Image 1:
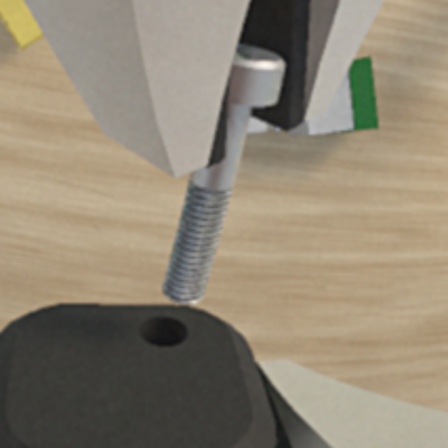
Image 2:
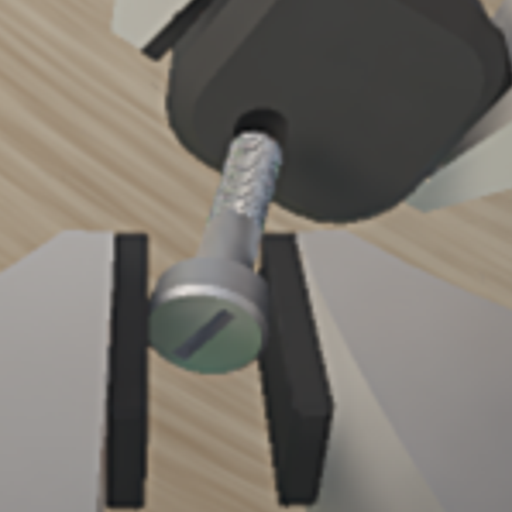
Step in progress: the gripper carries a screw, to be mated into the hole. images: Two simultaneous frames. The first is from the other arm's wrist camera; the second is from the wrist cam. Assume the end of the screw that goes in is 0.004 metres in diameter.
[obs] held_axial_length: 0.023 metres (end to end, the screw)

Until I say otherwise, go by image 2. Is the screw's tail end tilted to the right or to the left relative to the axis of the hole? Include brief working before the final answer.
Tip at (255, 152)
20 mm back along its center line: (213, 303)
If it were straight, that would be at (259, 308)
The difference has a component of 46.1 px to the left
At about 16.34 px/mm, that's 46.1 / 16.34 = 2.8 mm
Its tail end leans asin(2.8 / 20) = 8° that way, so its tip points to the right
Answer: left
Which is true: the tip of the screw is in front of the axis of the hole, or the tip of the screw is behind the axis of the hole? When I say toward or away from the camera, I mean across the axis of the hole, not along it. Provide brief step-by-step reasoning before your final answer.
Image 2: tip at (255, 152), hole at (261, 131)
Image 1: tip at (182, 293), hole at (163, 331)
Let g be the gap along the axis, d the offset away from image 2's camera, and s the offset to the right in image 2
s ≈ -0.5 mm
In image 2 it looks 1.7 mm out along the axis: 0.51 g + 0.86 d = 1.7
In image 1 it looks 3.7 mm out along the axis: 0.75 g + 0.44 d - 0.49 s = 3.7
Solving: g = 5.3 mm, d = -1.2 mm
Answer: in front
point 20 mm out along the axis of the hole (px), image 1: (185, 150)
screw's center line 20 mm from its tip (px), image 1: (232, 90)
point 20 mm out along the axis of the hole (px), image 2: (267, 273)
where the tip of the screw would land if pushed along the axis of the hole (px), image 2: (254, 120)
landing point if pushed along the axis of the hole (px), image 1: (176, 334)
